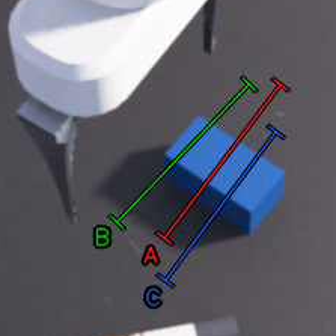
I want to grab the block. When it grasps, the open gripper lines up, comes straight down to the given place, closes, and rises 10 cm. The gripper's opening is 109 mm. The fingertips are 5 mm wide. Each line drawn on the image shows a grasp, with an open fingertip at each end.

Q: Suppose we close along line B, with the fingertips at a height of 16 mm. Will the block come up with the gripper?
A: Yes.
